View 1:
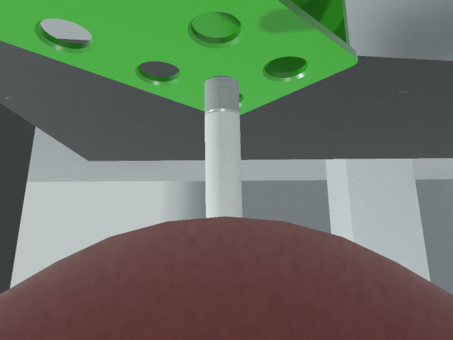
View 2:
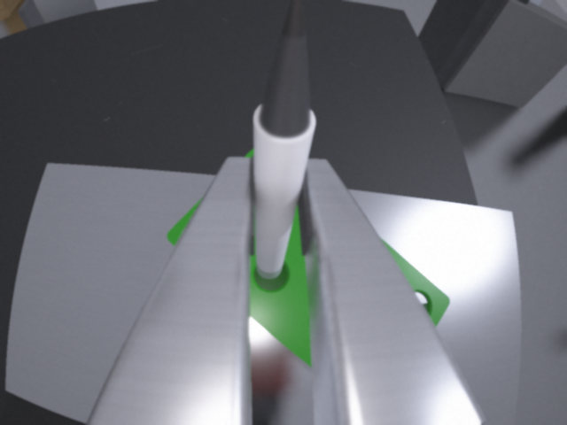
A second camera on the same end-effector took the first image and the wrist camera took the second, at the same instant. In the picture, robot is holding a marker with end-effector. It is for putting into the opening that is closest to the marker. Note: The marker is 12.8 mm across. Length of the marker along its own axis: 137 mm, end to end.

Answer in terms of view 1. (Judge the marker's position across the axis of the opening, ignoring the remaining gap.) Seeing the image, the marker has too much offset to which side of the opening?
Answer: The right
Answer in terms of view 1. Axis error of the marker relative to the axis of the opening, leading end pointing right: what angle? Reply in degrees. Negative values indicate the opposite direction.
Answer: -1.3
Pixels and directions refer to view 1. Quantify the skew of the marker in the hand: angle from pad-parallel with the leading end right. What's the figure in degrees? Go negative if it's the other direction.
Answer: -1.2
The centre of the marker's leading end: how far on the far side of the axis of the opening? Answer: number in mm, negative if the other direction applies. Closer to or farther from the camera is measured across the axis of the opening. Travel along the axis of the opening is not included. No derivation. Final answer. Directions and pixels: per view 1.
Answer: 0.1
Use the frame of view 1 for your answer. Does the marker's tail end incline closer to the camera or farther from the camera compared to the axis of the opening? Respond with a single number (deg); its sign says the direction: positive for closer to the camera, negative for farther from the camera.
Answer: -6.7
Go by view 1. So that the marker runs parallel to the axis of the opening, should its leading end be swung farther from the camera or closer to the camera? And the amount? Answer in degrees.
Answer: Farther, 6.7 degrees
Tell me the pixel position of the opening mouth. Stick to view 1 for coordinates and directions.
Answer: (216, 31)
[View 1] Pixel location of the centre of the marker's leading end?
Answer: (221, 81)
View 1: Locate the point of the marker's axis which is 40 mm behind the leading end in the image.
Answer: (223, 188)
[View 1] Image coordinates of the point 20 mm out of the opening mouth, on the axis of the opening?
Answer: (215, 77)
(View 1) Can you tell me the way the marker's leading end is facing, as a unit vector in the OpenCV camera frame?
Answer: [-0.02, -0.99, 0.15]
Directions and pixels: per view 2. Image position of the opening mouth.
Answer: (270, 273)
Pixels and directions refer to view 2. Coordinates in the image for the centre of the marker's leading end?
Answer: (269, 267)
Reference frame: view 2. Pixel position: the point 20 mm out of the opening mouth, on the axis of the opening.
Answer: (273, 268)
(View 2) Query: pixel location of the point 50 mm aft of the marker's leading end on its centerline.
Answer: (273, 229)
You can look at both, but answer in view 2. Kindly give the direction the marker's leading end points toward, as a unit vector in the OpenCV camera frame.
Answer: [-0.05, 0.44, 0.90]
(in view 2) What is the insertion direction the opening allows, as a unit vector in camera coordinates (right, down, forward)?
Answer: [-0.07, 0.33, 0.94]
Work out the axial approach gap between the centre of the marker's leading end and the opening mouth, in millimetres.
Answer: 21.5 mm
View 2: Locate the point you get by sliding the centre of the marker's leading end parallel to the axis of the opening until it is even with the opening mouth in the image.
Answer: (267, 273)
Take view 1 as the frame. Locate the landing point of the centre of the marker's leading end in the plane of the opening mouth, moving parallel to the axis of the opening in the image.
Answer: (221, 31)
